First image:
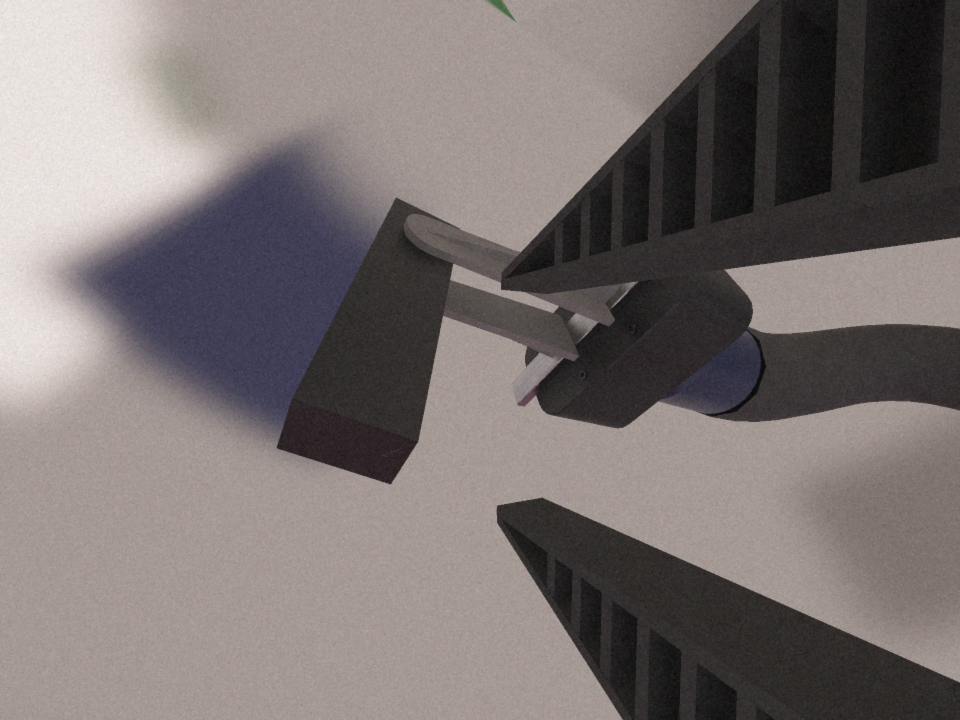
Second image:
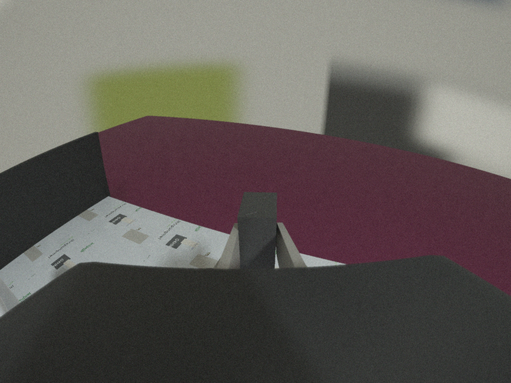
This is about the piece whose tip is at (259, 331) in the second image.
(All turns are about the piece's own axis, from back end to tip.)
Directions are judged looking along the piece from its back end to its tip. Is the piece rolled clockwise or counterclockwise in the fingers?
Clockwise
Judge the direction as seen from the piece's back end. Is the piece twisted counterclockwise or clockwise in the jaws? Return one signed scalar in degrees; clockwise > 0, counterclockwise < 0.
5
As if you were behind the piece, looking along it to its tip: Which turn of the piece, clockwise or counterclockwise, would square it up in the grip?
Counterclockwise
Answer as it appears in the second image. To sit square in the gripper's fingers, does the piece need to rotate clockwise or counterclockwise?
Counterclockwise
